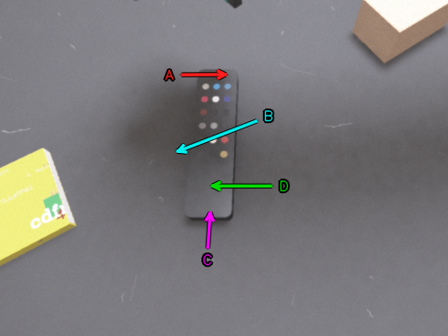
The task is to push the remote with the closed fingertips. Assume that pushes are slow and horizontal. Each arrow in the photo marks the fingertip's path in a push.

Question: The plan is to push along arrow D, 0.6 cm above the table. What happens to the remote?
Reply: It slides, and turns clockwise by about 20° (seen from above).
